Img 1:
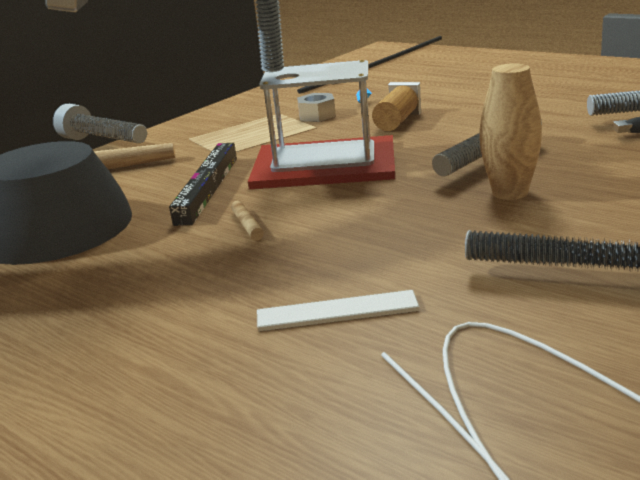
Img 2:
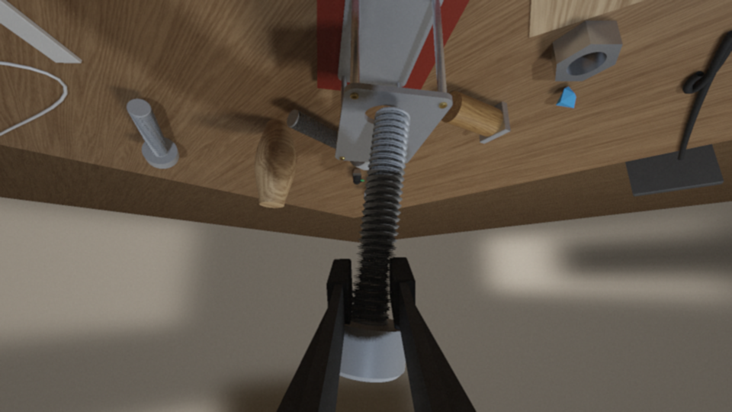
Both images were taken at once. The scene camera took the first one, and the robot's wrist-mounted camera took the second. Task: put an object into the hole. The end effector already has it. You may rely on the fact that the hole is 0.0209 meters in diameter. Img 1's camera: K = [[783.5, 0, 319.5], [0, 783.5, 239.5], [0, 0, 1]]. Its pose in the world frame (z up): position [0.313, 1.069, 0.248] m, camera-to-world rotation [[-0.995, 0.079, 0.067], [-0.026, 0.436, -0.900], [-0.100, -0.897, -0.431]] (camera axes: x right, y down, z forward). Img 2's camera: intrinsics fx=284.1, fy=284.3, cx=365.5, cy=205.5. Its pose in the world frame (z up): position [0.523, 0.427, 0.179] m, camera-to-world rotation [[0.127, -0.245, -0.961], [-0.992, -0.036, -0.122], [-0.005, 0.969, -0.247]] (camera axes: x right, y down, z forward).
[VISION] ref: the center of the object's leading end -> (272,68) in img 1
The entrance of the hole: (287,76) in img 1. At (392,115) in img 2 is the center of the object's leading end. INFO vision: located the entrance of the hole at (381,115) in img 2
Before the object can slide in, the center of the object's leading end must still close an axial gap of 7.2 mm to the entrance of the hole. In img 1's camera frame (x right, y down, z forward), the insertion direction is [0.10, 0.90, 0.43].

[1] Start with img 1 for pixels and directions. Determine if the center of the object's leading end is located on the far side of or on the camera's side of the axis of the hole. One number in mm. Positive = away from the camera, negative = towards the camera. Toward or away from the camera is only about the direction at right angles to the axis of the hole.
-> 5.0

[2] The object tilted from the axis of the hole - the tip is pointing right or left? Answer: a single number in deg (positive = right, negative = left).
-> -2.4

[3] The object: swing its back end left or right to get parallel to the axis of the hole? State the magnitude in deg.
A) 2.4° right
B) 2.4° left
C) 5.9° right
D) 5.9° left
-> B

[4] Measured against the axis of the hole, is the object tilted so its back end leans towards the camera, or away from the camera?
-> towards
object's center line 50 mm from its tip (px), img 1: (268,10)
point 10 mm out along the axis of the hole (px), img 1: (286,65)
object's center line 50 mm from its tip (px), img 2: (382,204)
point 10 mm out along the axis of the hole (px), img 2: (381,131)
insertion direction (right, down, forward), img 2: [0.00, -0.97, 0.25]
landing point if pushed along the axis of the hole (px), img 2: (392,104)
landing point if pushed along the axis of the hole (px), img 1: (273,76)
